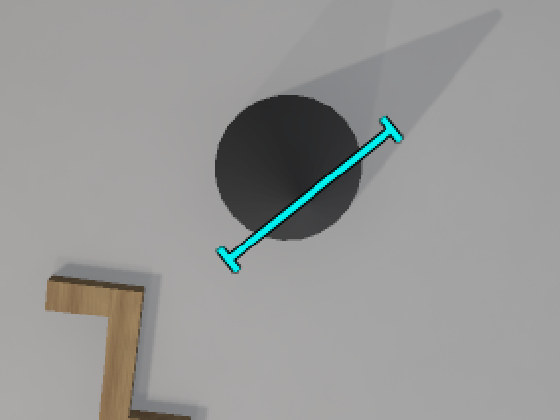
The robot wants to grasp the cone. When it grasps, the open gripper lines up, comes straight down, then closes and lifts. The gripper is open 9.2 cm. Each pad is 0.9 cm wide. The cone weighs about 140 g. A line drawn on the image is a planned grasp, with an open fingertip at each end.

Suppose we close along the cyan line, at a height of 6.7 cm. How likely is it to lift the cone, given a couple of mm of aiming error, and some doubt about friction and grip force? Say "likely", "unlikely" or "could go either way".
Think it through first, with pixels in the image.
Open fingertips: (228, 259) and (391, 129)
Way in: clear.
The fingers overlap it by 2.6 cm from their tips.
Width at the pads: 2.4 cm
Once gripped, the pads press on it about 25° from head-on.
Weight: about 140 g
Center of mass: (291, 175), 0.4 cm horizontally from the middle of where it's gripped
The pads can hold that.
Answer: likely
